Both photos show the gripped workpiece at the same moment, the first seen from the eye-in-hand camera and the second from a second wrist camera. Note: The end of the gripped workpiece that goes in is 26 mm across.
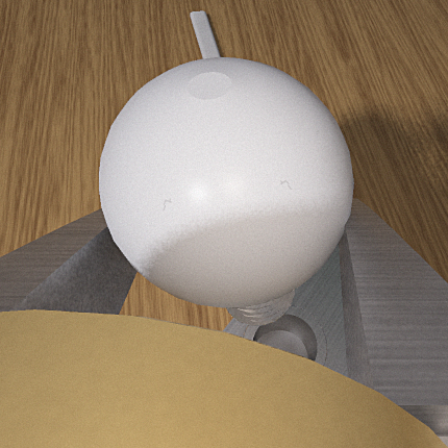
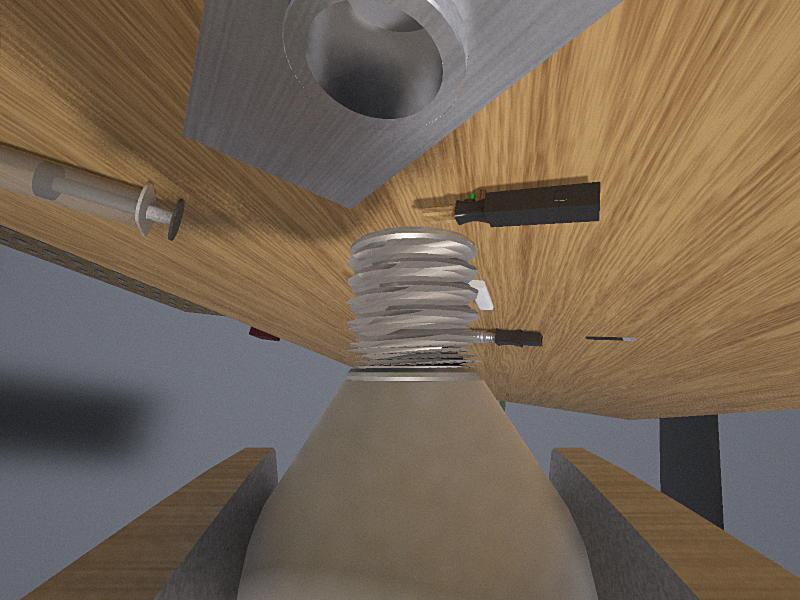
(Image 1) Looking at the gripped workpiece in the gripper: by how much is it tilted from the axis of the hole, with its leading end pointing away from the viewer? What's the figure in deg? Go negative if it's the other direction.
-3
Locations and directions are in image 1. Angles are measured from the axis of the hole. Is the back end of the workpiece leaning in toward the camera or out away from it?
away
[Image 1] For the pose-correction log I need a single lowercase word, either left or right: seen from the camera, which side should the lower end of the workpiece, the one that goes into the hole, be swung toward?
left
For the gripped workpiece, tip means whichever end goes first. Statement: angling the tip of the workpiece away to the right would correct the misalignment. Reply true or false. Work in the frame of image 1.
false
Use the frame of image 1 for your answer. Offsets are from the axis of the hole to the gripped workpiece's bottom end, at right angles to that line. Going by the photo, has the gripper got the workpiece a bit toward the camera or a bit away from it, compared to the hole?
A bit away from the camera, 7.8 mm.
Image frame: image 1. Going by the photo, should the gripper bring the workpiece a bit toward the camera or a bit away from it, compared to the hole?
A bit toward the camera, 7.8 mm.
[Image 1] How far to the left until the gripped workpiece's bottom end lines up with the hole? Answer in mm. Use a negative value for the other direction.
-15.0
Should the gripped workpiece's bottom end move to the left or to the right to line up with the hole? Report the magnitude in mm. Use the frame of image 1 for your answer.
15.0 mm right
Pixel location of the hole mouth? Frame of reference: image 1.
(285, 346)
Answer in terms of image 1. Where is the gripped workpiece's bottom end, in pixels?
(259, 293)
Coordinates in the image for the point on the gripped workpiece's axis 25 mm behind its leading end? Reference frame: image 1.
(251, 258)
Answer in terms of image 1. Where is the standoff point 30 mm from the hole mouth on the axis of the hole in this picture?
(293, 326)
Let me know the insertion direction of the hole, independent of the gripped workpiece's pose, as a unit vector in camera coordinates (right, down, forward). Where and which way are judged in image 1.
[-0.16, 0.50, 0.85]
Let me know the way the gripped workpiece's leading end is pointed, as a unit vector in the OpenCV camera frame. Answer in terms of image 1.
[0.00, 0.58, 0.81]
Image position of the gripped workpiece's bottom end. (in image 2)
(412, 247)
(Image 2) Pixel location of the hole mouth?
(374, 69)
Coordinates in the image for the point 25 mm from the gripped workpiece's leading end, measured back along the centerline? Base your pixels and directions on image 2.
(413, 374)
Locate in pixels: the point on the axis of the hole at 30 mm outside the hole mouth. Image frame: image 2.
(343, 203)
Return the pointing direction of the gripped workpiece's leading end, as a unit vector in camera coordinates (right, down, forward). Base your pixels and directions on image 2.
[0.00, -0.98, 0.18]
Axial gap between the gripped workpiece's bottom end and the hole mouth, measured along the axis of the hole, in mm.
31.7 mm
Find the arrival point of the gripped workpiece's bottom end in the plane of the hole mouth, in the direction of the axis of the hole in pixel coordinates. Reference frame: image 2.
(434, 117)
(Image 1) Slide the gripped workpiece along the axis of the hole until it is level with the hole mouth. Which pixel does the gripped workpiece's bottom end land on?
(255, 319)
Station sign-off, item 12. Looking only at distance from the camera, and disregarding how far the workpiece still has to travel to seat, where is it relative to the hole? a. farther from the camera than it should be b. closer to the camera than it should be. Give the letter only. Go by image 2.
a
